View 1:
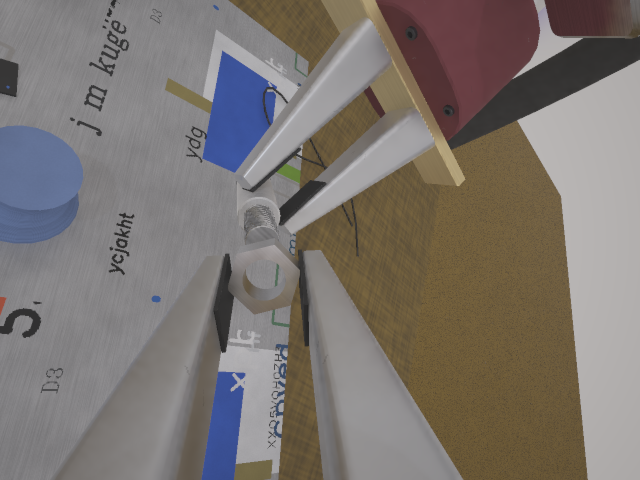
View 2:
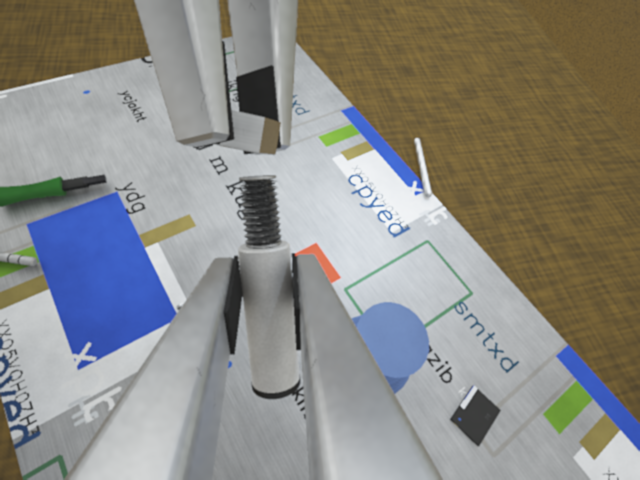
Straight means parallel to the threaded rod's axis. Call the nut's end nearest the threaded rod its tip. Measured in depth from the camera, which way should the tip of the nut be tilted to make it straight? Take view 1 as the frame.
Toward the camera
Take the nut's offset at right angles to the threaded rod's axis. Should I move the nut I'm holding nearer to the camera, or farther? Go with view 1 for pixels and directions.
I should move it nearer.
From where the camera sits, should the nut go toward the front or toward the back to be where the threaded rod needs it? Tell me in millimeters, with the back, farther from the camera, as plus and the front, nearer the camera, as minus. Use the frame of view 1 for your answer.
-6.0 mm
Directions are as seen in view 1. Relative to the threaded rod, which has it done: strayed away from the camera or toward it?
away
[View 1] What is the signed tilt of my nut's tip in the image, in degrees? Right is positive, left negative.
5°
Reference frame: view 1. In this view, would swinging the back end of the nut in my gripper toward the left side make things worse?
Yes
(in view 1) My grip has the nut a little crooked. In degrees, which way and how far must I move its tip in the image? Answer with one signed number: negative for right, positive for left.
5°
